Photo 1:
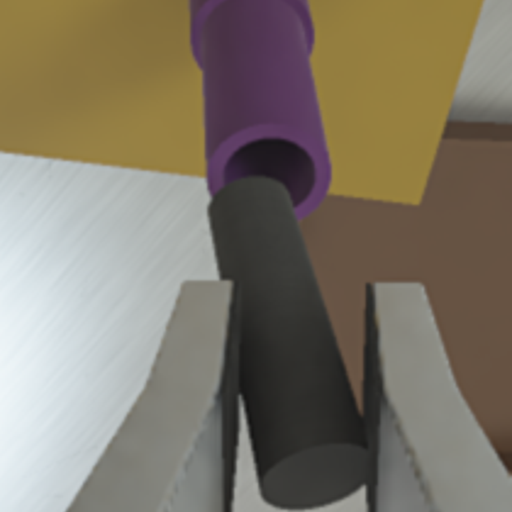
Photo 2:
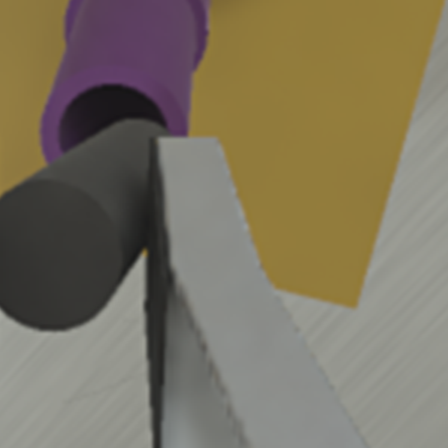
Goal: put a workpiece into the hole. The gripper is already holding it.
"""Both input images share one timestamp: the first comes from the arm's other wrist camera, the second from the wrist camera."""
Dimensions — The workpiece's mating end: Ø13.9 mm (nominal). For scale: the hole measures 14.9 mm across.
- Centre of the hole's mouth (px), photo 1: (269, 177)
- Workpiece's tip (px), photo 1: (248, 206)
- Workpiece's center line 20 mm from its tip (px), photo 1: (275, 311)
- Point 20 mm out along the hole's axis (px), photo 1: (278, 256)
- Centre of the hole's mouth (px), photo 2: (113, 136)
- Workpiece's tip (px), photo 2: (137, 168)
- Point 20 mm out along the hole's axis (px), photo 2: (100, 198)
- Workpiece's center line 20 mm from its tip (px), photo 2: (103, 201)
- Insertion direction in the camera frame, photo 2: [0.10, -0.19, 0.98]
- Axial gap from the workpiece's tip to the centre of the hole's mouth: 9 mm
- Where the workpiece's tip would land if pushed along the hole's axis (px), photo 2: (141, 143)
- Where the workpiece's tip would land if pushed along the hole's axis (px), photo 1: (245, 174)
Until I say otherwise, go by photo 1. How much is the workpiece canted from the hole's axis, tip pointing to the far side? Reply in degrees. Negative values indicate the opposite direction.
-12
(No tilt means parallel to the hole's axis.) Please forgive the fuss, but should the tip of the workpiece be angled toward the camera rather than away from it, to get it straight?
No
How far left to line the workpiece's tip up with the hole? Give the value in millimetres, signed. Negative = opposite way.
-4
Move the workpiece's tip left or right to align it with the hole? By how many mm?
Right, 4 mm
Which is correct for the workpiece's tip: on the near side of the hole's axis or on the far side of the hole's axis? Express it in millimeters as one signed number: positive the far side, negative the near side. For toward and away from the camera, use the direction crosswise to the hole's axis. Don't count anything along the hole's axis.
-1
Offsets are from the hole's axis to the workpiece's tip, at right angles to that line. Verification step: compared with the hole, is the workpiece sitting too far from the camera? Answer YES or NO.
NO
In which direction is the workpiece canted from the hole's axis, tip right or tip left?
Left
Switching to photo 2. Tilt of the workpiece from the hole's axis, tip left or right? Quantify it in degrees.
Right, 9 deg
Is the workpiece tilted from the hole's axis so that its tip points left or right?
Right
